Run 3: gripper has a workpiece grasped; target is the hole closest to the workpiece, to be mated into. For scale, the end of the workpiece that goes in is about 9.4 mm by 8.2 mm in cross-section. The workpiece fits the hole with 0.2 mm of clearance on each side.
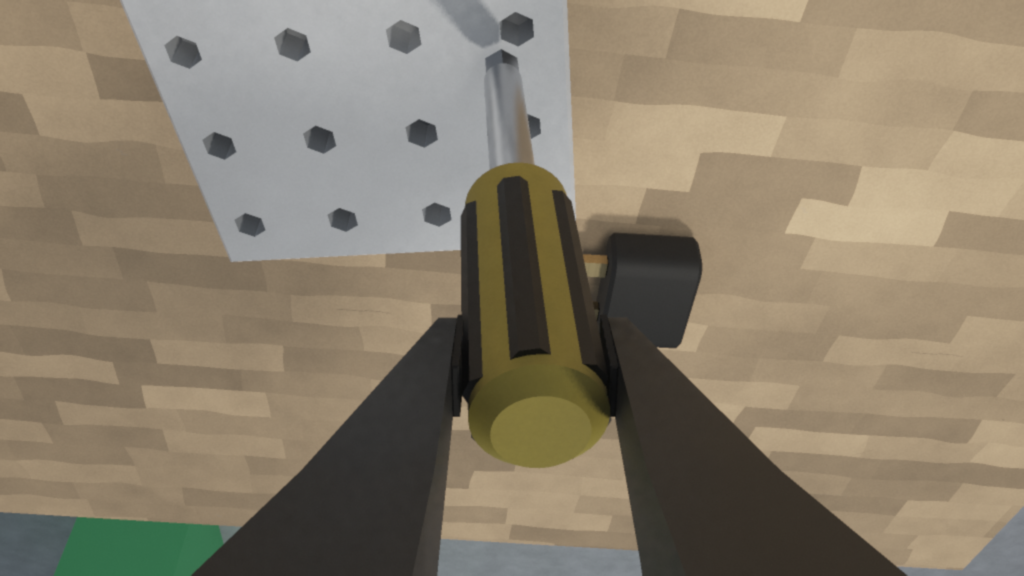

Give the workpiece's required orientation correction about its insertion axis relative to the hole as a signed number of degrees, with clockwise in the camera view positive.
-5°
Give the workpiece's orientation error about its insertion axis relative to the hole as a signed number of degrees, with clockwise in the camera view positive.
5°
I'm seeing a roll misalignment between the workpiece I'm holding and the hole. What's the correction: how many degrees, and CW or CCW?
5° CCW
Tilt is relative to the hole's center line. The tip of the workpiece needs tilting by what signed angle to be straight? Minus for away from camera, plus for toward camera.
+9°
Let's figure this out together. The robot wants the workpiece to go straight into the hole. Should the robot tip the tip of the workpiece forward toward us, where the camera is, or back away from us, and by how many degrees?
Forward toward us, 9 degrees.
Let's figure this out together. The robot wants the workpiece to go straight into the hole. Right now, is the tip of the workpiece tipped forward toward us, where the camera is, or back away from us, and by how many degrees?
Back away from us, 9 degrees.
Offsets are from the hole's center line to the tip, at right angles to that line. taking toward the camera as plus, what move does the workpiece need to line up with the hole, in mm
+5.2 mm
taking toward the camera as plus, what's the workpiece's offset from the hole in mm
-5.2 mm
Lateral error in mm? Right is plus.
-3.8 mm
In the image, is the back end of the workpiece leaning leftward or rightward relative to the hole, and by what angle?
Rightward, 3°
